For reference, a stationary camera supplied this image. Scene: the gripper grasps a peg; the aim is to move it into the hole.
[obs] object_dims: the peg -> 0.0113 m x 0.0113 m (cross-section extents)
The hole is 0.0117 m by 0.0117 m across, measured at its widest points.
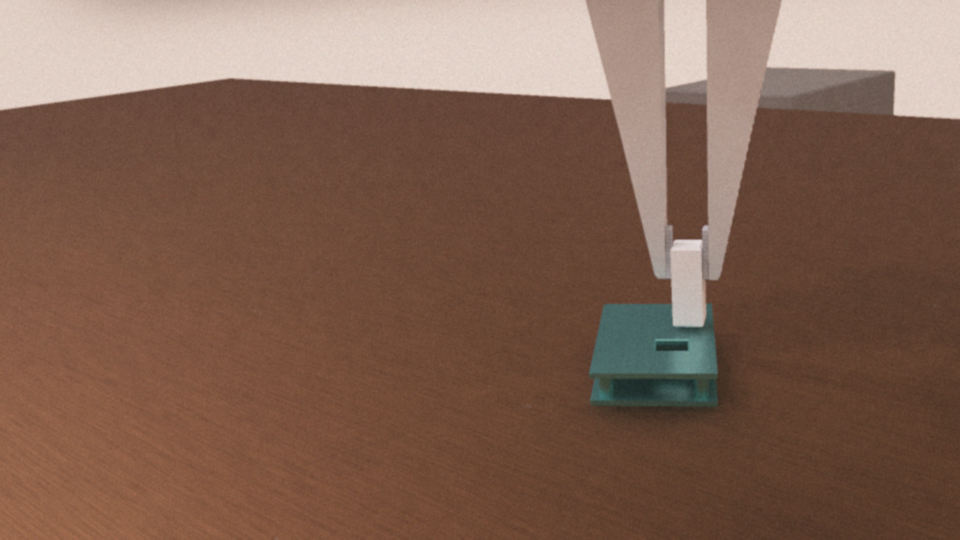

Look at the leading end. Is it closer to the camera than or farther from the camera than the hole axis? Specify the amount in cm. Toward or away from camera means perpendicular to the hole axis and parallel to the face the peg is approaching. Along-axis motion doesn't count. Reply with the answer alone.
Farther, 2.07 cm

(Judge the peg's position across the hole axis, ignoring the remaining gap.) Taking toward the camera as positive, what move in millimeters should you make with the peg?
20.7 mm

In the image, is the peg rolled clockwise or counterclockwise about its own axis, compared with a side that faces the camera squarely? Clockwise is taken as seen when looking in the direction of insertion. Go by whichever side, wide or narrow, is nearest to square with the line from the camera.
Clockwise

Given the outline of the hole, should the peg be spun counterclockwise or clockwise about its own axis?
Counterclockwise

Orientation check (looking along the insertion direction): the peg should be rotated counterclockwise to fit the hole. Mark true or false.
True

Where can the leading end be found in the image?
(689, 322)

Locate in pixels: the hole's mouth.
(671, 344)

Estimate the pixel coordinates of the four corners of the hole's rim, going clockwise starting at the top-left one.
(656, 339), (687, 339), (687, 350), (655, 350)

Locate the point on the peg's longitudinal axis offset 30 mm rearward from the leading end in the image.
(687, 248)

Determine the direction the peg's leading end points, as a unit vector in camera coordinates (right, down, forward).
[0.09, 0.94, 0.32]

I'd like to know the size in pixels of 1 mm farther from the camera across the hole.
0.9

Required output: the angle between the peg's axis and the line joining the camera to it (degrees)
68°

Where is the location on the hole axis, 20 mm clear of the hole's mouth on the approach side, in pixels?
(670, 293)

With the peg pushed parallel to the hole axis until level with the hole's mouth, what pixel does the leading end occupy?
(689, 326)

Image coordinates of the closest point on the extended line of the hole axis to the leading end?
(671, 340)

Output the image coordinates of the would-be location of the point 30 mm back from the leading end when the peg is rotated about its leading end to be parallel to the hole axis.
(688, 247)

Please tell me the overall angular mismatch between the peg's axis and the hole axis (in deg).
3°
